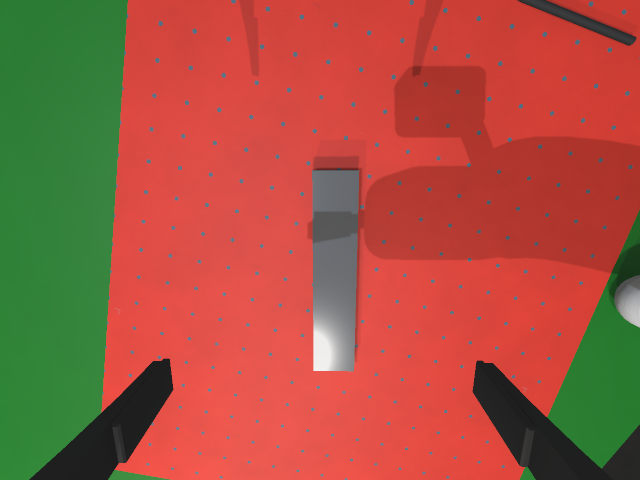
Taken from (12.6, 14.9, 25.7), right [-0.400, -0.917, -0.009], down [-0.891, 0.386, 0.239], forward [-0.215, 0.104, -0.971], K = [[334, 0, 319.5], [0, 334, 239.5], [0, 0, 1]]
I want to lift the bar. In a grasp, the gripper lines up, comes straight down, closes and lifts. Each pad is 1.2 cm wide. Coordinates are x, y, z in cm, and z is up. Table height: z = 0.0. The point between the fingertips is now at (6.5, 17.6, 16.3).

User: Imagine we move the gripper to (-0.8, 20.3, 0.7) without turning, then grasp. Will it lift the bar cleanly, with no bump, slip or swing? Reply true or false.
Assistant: true
